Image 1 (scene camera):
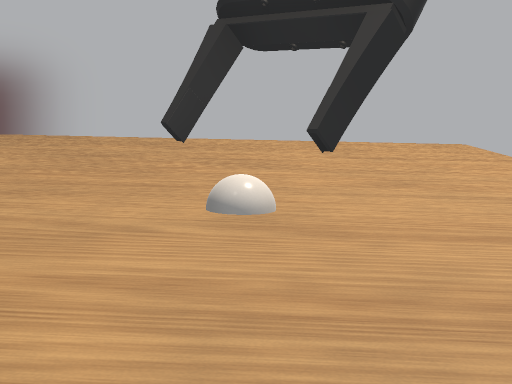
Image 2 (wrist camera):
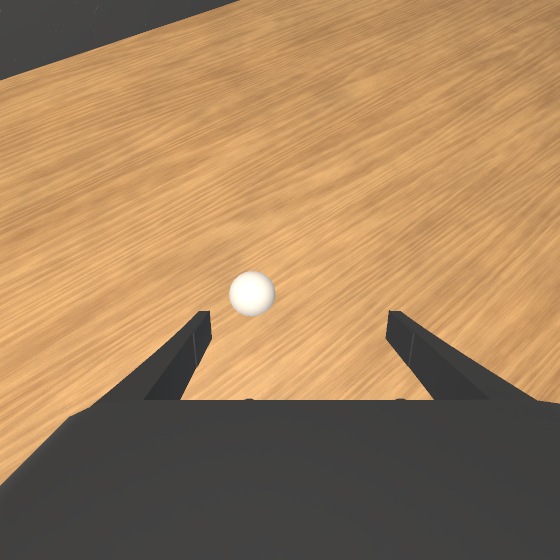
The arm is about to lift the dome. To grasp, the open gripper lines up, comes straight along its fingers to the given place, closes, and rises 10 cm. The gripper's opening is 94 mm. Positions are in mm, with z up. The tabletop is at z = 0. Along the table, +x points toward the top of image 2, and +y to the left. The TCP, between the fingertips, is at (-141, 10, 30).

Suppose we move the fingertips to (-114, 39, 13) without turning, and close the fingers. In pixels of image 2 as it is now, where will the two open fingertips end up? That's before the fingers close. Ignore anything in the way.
(177, 289) and (324, 288)

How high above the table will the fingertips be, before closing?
13 mm

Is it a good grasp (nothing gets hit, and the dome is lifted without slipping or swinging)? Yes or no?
No

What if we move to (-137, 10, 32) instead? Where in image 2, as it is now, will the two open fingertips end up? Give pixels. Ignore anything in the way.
(211, 316) and (386, 315)

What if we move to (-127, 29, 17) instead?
(187, 305) and (344, 305)
